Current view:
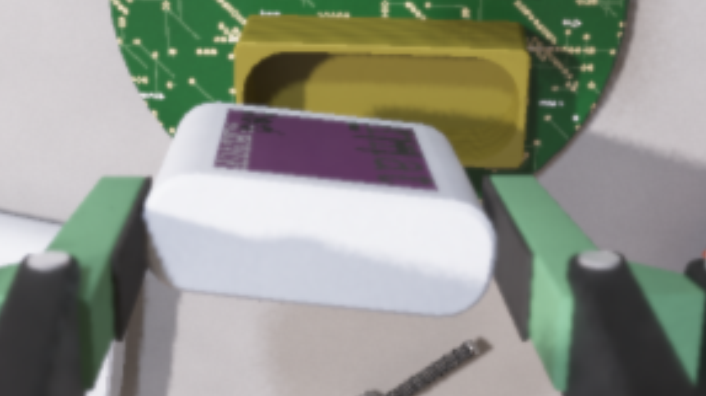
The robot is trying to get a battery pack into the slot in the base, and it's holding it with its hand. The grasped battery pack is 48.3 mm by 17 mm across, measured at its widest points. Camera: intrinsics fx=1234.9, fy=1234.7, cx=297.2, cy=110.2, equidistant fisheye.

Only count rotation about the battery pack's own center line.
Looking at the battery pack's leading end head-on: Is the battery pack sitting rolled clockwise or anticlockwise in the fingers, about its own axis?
anticlockwise
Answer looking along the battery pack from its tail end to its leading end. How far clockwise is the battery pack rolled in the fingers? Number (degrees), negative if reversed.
+6
